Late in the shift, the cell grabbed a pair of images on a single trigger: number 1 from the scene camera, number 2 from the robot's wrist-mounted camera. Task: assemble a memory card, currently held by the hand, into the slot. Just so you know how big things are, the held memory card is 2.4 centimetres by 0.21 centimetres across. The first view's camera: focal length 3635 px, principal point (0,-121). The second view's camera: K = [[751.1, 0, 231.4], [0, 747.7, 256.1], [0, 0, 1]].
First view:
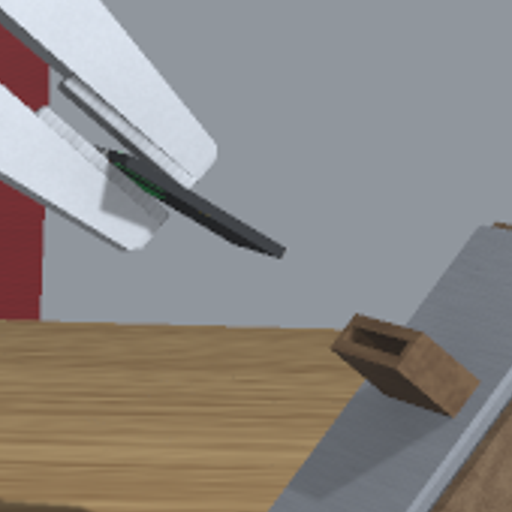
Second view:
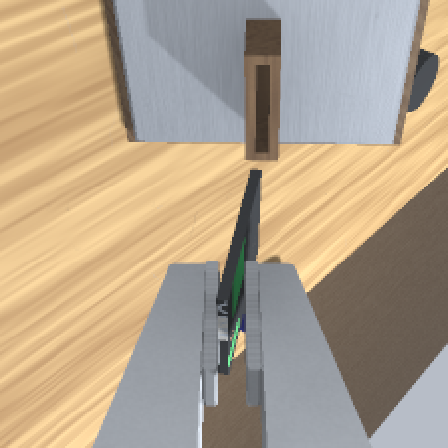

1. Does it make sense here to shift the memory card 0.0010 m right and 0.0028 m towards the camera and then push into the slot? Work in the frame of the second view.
Not yet. Swing the memory card's back end 9° right, pivoting on its leading end. Then make that move, and guide it straight in.
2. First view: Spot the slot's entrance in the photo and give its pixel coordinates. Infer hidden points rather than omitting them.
(375,340)
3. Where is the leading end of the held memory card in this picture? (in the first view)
(260,246)
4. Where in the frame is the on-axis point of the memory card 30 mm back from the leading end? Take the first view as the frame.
(115,160)
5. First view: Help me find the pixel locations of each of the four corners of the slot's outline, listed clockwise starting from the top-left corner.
(352,325), (409,341), (398,356), (342,339)
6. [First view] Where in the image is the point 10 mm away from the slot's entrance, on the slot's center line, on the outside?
(333,304)
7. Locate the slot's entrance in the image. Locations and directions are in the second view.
(262,111)
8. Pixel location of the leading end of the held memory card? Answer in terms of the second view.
(254,211)
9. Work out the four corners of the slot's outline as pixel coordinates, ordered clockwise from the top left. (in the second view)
(255,65), (270,65), (268,153), (255,153)
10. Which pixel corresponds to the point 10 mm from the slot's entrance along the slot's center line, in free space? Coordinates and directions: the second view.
(261,141)
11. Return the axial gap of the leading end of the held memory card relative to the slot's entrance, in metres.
0.0280 m
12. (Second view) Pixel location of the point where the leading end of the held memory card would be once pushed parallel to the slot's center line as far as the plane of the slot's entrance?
(257,121)
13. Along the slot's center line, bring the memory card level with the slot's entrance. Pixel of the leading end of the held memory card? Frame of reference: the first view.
(378,347)
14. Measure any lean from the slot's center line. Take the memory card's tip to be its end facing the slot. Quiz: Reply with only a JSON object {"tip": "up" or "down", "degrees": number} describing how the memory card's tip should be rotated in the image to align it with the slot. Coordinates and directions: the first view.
{"tip": "down", "degrees": 9}
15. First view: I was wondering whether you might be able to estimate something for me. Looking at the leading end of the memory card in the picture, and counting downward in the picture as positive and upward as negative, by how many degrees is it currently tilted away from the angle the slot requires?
-9°
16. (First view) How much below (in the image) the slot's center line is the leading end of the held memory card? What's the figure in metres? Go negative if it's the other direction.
0.0006
